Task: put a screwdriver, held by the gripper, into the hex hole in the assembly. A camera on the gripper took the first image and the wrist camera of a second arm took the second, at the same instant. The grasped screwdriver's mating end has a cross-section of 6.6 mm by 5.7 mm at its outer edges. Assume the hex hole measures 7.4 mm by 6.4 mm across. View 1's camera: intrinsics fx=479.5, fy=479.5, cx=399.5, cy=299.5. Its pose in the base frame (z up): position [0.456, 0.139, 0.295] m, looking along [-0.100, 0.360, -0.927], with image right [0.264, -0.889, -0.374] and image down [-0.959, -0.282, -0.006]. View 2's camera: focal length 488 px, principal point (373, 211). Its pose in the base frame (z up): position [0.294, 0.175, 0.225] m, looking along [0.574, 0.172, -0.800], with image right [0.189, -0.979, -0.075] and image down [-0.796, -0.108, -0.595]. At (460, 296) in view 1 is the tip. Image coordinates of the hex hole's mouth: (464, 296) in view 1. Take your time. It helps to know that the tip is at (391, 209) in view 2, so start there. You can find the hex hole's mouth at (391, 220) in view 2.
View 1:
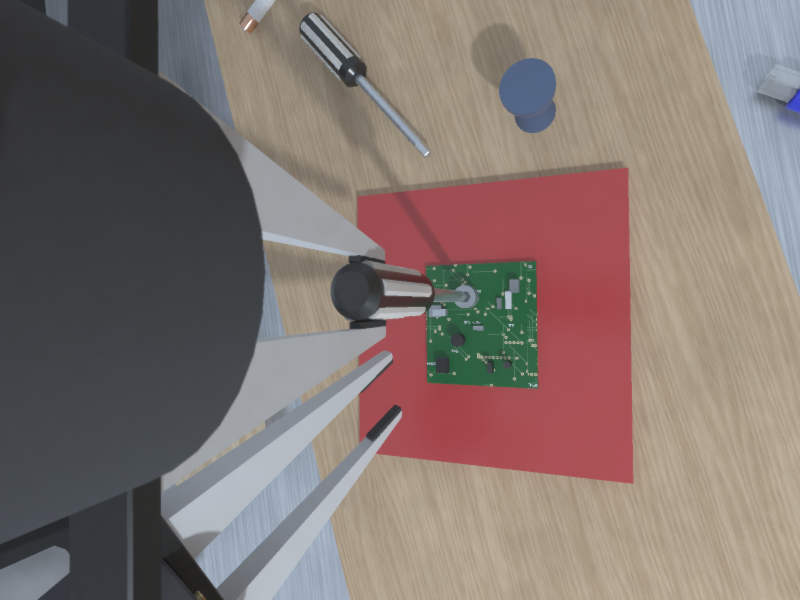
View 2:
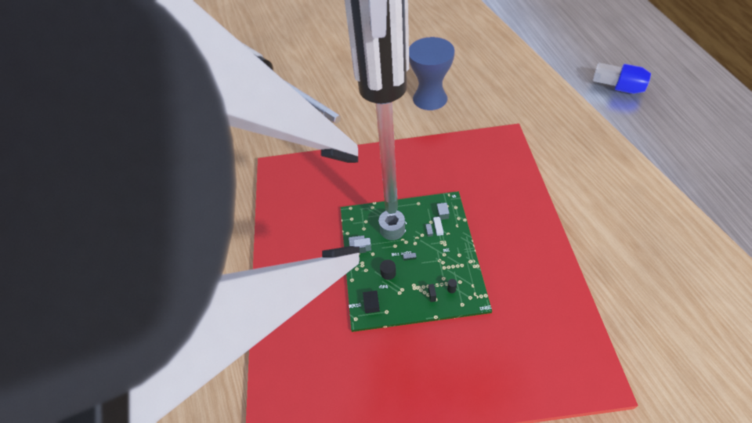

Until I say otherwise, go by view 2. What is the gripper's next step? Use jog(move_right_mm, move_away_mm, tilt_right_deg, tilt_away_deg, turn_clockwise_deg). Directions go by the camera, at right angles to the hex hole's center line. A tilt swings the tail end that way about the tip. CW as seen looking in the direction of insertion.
jog(-0.3, 0.0, 0, 0, 0)
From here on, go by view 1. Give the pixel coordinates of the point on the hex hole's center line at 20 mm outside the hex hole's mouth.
(455, 296)
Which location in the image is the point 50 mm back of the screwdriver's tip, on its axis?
(434, 295)
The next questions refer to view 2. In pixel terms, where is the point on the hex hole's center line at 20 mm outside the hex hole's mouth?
(389, 196)
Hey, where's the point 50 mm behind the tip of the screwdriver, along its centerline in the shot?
(386, 139)
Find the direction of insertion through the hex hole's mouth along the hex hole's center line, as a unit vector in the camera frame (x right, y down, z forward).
[0.08, 0.60, 0.80]
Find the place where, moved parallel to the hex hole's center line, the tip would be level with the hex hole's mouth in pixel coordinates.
(392, 219)
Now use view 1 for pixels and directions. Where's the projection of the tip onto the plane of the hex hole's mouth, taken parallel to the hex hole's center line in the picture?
(464, 296)
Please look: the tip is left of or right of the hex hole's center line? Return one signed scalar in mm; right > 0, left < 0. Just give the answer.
+0.3
